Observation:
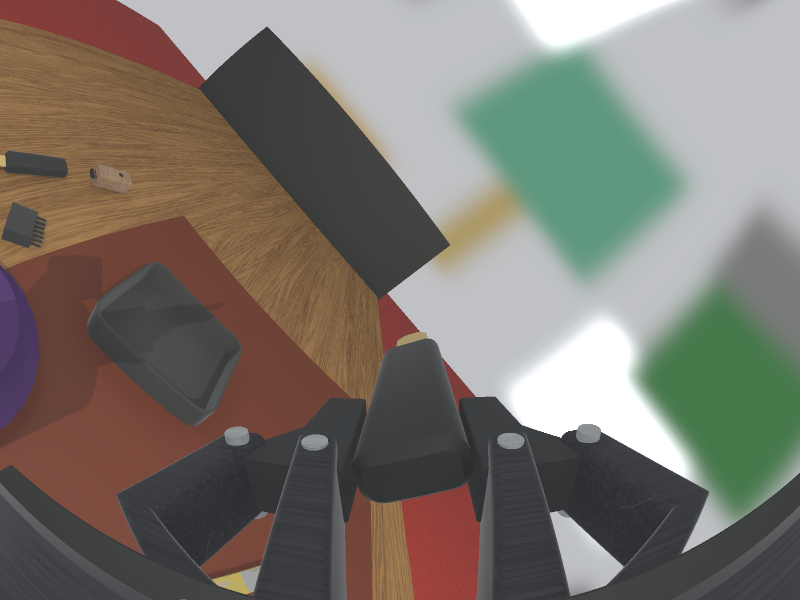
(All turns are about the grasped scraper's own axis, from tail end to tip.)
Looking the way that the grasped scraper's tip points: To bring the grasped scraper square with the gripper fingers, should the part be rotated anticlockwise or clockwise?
clockwise
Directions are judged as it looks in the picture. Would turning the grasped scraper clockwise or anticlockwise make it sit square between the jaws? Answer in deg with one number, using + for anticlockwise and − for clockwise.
-15.6
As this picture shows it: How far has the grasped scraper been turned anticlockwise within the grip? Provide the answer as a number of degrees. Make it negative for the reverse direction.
15.6
